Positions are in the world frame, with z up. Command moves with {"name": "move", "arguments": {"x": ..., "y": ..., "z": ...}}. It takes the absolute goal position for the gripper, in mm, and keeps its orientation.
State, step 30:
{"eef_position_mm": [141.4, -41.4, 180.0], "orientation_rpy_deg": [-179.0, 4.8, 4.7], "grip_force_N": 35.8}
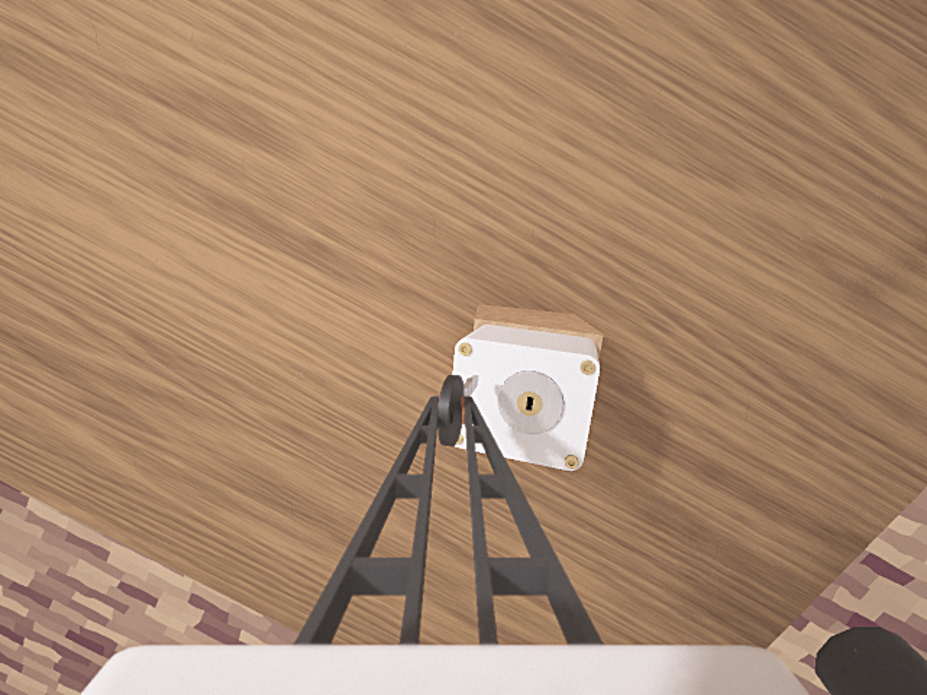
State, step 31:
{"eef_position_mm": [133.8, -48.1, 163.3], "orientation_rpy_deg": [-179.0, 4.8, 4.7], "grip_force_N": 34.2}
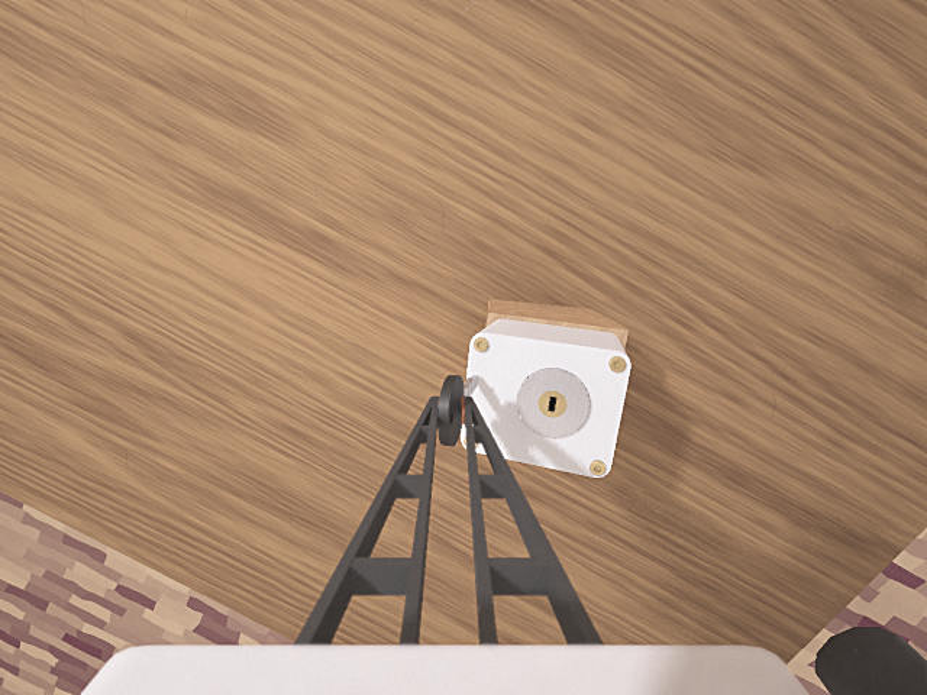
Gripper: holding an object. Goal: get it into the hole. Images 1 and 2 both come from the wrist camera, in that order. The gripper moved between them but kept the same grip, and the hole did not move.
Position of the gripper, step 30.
[141.4, -41.4, 180.0]
